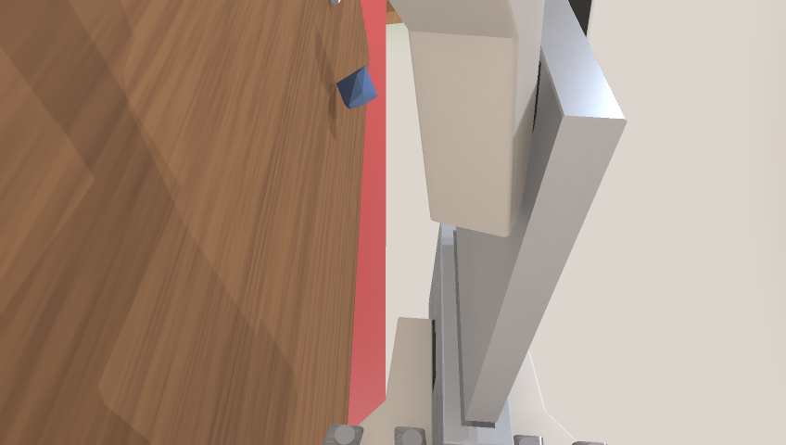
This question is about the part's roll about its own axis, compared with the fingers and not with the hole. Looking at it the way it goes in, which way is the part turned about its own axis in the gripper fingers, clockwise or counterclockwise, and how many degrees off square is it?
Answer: 22° counterclockwise
